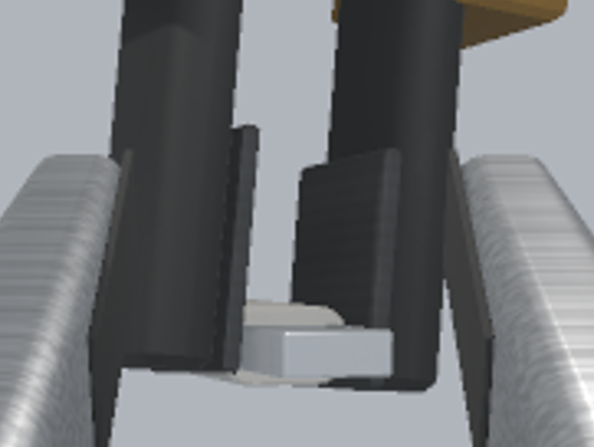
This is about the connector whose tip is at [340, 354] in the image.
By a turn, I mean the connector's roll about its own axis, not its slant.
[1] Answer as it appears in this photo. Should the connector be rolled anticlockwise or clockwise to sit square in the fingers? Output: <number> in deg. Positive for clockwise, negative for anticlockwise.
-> 6
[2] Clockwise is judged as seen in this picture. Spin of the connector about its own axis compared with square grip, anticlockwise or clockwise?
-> Anticlockwise
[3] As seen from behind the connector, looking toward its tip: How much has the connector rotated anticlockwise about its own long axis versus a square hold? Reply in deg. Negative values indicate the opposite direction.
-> -6
